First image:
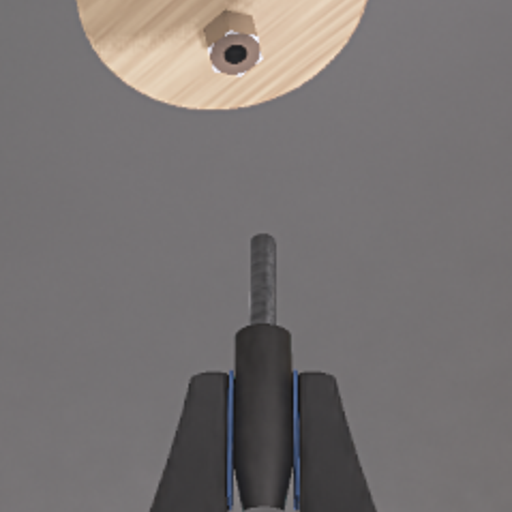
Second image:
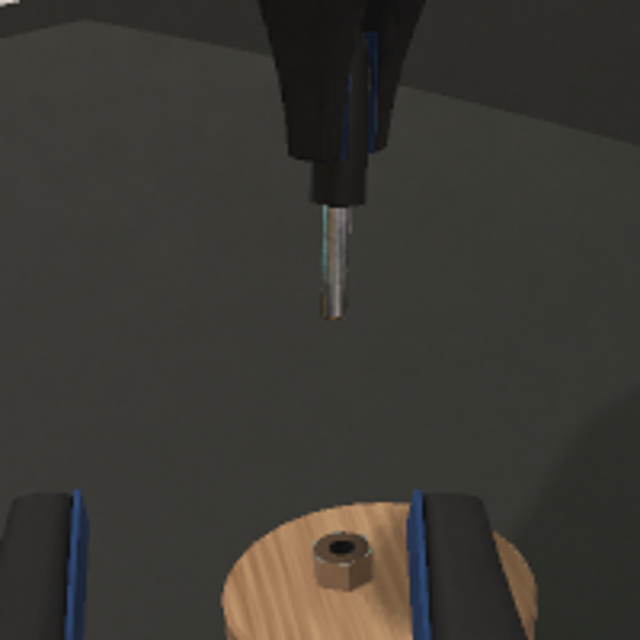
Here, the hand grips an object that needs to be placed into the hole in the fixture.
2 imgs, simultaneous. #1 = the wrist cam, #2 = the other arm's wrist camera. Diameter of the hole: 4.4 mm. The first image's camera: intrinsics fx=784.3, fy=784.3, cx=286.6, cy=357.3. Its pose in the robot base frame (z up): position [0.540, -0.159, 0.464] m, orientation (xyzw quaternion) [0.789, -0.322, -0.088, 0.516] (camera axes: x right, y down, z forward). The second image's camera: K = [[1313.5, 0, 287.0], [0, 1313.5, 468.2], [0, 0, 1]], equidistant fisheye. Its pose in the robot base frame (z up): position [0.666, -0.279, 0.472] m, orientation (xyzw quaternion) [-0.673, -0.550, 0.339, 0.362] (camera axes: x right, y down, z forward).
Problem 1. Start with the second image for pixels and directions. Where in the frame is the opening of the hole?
[341, 547]

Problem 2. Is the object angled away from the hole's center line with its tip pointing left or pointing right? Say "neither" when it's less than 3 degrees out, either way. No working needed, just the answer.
left

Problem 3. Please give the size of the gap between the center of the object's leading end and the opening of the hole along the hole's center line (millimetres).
40 mm

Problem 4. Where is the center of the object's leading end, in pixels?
[332, 317]

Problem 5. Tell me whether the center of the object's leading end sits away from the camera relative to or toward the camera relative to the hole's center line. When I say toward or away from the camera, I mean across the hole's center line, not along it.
away

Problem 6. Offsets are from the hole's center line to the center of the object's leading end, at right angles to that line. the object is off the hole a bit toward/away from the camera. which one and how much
away, 2 mm

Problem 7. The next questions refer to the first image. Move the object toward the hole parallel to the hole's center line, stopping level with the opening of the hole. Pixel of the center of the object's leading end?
[223, 60]

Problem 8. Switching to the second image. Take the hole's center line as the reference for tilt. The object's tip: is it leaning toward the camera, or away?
toward

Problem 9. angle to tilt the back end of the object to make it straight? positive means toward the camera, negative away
+9.1°

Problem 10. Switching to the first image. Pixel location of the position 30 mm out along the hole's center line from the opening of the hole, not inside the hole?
[265, 181]

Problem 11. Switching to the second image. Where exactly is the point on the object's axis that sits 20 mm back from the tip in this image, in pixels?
[337, 188]

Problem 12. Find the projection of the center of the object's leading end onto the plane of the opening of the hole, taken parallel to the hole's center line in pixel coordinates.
[342, 539]

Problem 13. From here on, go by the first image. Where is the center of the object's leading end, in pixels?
[263, 238]

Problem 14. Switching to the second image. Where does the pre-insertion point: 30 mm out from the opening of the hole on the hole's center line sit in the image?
[334, 386]

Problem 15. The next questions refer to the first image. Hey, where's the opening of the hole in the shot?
[235, 54]

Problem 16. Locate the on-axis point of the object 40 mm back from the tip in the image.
[263, 480]
